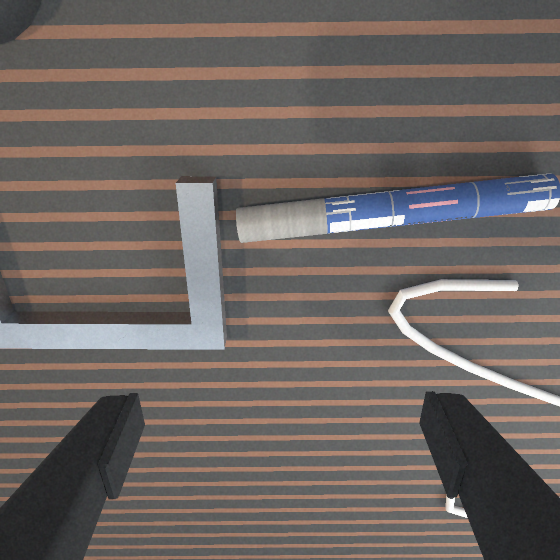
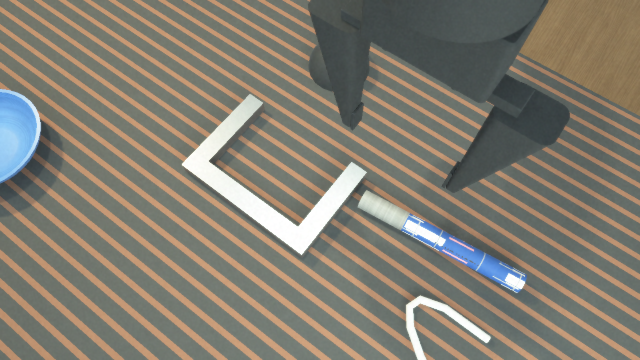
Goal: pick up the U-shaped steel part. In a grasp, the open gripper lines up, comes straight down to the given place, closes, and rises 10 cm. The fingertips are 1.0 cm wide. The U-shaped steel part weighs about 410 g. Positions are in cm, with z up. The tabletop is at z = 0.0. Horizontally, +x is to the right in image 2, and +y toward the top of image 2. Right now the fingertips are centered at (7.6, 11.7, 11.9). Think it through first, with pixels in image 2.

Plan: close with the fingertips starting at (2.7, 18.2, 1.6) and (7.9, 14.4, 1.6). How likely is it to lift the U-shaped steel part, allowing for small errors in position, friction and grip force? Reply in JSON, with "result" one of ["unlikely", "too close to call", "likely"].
Open fingertips: (320, 139) and (382, 179)
Their height above the table: 1.6 cm
Way in: clear.
Between the pads: nothing. They close 0.4 cm short of it.
Answer: {"result": "unlikely"}
